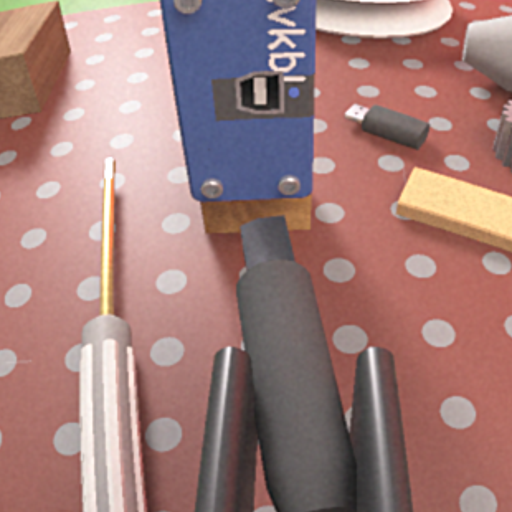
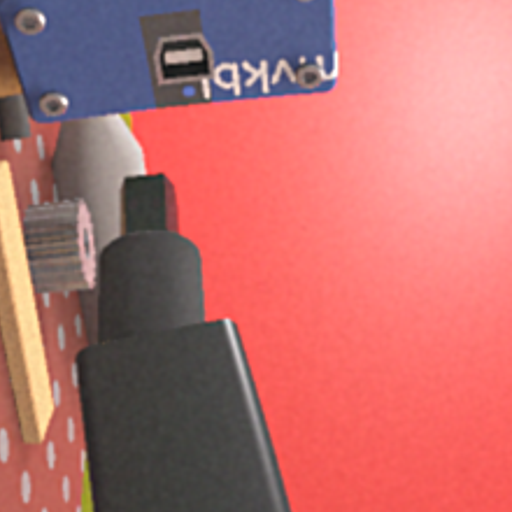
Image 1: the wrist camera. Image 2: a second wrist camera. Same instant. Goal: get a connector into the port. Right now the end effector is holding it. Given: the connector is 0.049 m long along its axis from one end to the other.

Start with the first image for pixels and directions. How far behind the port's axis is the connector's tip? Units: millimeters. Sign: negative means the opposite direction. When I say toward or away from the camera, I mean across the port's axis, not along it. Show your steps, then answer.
The first image: tip at [263, 234], port at [260, 93]
The second image: tip at [147, 190], port at [183, 58]
Let g be the gap along the axis, d the offset away from the first image's camera, and s the offset to the right in the first image
s ≈ 0.8 mm
In the first image it looks 23.3 mm out along the axis: 0.52 g + 0.85 d - 0.01 s = 23.3
In the second image it looks -6.6 mm across the axis (right is positive): -1.0 d = -6.6
Solving: g = 34.0 mm, d = 6.6 mm
Answer: +6.6

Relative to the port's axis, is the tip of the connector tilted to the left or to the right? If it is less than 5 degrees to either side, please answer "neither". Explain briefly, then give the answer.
Tip at [263, 234]
30 mm back along its center line: [293, 388]
If it were straight, that would be at [264, 392]
The difference has a component of 29.2 px to the right
At about 7.35 px/mm, that's 29.2 / 7.35 = 4.0 mm
Its tail end leans asin(4.0 / 30) = 8° that way, so its tip points to the left
Answer: left
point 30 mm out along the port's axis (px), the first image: [258, 188]
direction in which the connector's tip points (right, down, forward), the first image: [-0.18, -0.81, 0.56]
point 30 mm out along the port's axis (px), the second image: [192, 165]
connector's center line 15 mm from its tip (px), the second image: [150, 274]
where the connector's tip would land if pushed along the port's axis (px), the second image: [146, 65]
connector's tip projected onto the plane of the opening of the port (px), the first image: [263, 119]
